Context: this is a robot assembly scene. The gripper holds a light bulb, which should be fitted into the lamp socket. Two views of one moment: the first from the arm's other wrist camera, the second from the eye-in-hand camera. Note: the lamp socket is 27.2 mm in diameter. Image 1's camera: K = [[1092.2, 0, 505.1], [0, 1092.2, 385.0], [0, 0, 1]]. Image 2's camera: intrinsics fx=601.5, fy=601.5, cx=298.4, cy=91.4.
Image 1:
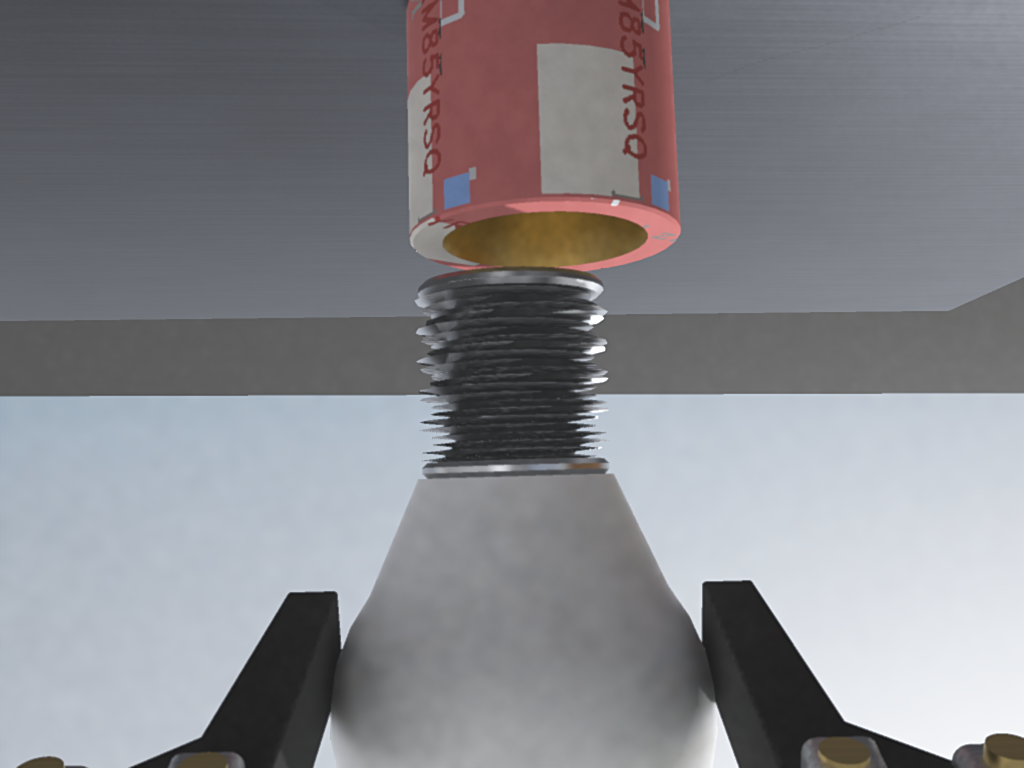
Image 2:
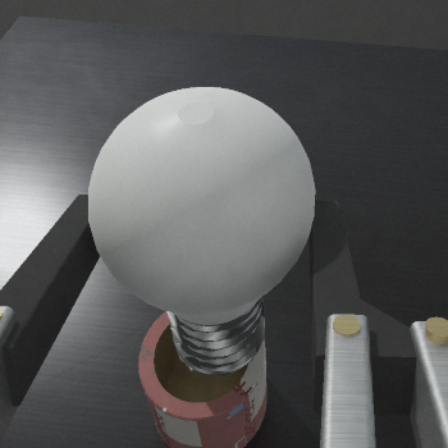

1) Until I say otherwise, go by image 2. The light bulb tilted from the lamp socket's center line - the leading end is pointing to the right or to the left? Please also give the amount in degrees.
0.9° left
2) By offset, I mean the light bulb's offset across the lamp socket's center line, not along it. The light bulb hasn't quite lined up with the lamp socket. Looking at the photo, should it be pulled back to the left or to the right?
It should be pulled back to the left.
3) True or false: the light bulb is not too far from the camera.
False
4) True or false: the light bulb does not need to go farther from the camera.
True
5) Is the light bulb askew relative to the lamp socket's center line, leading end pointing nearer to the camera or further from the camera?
nearer
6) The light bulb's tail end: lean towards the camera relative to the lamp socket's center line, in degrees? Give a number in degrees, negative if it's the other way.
-3.4
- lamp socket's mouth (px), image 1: (544, 242)
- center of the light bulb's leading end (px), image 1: (510, 283)
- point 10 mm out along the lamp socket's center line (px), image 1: (547, 316)
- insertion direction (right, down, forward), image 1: [-0.03, -0.99, 0.14]
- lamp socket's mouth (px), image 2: (202, 352)
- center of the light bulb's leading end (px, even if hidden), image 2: (219, 333)
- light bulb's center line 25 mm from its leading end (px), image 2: (213, 281)
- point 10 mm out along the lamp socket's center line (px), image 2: (199, 335)
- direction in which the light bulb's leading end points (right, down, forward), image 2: [-0.02, 0.79, 0.61]
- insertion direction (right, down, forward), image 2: [-0.02, 0.75, 0.66]
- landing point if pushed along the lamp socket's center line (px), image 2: (220, 341)
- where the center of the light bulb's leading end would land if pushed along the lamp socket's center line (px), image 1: (509, 249)
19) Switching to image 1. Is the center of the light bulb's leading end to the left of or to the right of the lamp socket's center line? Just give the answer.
left
